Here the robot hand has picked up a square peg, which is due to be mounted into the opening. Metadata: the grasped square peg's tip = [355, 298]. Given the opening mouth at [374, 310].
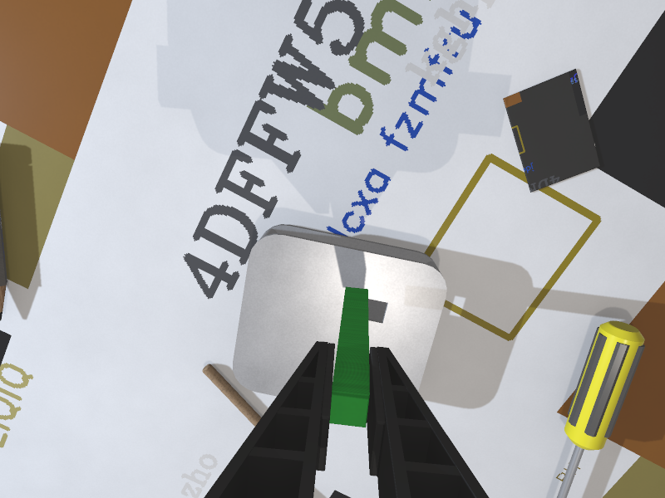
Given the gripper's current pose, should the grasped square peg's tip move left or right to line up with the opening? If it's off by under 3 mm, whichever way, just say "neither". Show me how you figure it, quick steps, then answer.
Leading end at [355, 298], opening at [374, 310]
Gap along the axis ≈ 11.5 mm
Pushed straight in, it lands at [355, 287]
Its miss has a component of 17.1 px left
Scale that way ≈ 2.35 px/mm
Offset = 17.1 / 2.35 = 7.3 mm
Answer: Right
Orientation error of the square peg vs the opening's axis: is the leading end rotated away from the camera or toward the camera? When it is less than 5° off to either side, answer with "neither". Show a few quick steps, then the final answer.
If it were straight, the square peg would be seen about 22° from end-on
It's seen about 21° from end-on
Its tail end leans 22 - 21 = 1° toward the camera, so its leading end points away from the camera
Answer: neither
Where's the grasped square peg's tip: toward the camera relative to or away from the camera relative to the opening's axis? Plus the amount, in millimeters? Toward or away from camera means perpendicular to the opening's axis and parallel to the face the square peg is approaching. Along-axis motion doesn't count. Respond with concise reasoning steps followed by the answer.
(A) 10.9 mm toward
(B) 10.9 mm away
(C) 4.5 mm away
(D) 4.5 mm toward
Leading end at [355, 298], opening at [374, 310]
Gap along the axis ≈ 11.5 mm
Pushed straight in, it lands at [355, 287]
Its miss has a component of 23.8 px toward the camera
Scale that way ≈ 2.18 px/mm
Offset = 23.8 / 2.18 = 10.9 mm
Answer: A
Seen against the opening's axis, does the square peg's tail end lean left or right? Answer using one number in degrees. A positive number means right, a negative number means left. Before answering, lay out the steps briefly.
Leading end at [355, 298]
50 mm back along its center line: [351, 360]
If it were straight, that would be at [356, 364]
The difference has a component of 4.1 px left
At about 3.46 px/mm, that's 4.1 / 3.46 = 1.2 mm
Its tail end leans asin(1.2 / 50) = 1° that way, so its leading end points right
Answer: -1
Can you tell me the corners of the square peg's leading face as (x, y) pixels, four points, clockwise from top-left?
[345, 286], [368, 288], [365, 309], [343, 307]
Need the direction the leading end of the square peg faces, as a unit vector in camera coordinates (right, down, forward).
[0.07, -0.25, 0.97]
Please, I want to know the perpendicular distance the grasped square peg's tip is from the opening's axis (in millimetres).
13.2 mm
